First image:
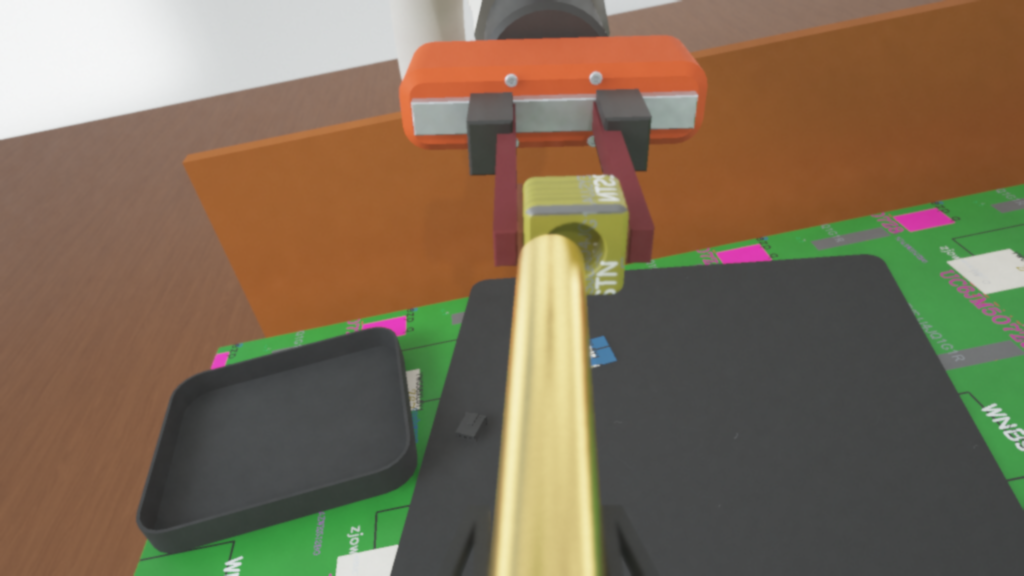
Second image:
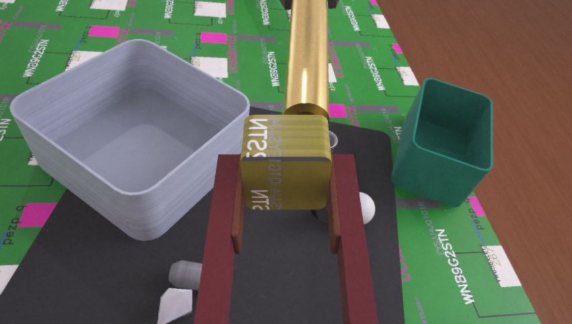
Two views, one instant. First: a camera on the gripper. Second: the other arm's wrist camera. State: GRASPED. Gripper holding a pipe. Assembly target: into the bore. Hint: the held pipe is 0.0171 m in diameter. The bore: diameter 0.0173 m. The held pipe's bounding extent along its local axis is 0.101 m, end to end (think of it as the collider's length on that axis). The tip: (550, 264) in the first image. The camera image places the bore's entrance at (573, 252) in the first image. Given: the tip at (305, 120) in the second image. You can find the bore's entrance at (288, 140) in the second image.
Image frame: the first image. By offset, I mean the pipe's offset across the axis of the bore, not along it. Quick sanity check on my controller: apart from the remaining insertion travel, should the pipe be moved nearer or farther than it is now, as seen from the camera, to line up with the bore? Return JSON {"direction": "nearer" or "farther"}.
{"direction": "farther"}
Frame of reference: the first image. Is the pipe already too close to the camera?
Yes
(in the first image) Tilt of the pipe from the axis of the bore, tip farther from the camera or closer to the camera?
Farther
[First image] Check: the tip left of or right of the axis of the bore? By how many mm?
Left, 6.1 mm
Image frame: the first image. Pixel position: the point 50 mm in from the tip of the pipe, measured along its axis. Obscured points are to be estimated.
(549, 390)
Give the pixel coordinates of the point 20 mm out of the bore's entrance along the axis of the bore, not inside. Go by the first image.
(579, 294)
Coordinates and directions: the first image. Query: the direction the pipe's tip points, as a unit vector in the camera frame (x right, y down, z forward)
[0.05, -0.53, 0.85]
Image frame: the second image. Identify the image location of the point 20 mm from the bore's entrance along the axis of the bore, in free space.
(287, 101)
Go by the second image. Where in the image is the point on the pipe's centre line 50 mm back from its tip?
(308, 36)
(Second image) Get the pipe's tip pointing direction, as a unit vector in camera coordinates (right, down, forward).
[-0.05, 0.79, -0.60]
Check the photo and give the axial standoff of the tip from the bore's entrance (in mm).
8.3 mm
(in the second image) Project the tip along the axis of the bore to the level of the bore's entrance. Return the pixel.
(306, 137)
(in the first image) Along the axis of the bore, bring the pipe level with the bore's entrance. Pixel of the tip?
(549, 247)
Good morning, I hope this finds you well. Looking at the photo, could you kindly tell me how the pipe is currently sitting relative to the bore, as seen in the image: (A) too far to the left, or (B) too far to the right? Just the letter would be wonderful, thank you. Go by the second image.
B
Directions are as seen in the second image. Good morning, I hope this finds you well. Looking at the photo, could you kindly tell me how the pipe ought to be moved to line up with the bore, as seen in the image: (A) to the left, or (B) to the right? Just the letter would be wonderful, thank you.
A
